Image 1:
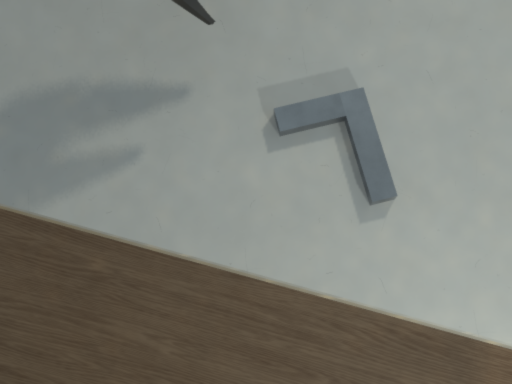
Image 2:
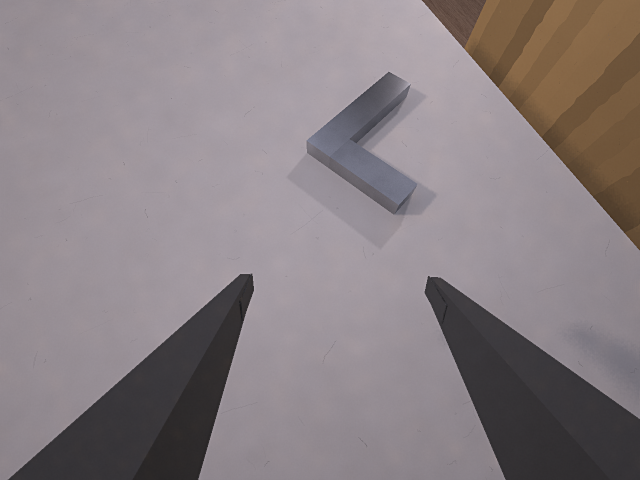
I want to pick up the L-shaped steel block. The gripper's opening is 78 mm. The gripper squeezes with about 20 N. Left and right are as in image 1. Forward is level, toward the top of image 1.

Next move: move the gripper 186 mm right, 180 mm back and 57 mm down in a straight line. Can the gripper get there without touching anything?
Yes
